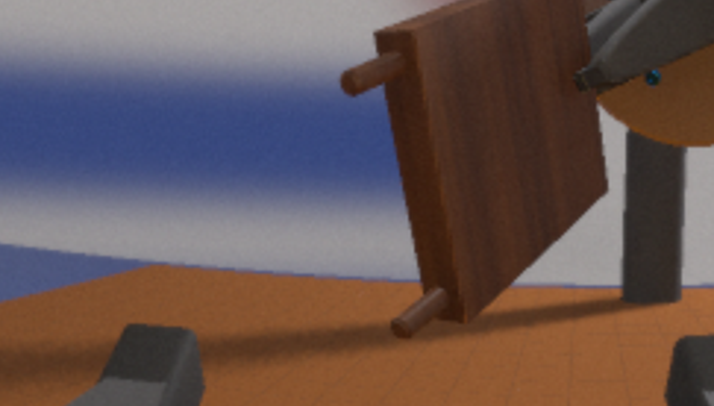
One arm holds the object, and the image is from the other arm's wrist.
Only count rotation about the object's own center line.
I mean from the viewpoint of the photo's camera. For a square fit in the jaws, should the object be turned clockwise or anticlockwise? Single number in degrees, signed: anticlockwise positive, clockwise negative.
20

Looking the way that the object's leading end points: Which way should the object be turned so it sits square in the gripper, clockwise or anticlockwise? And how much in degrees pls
20 degrees clockwise

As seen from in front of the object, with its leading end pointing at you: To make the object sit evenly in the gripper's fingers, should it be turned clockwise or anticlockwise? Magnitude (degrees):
20 degrees anticlockwise
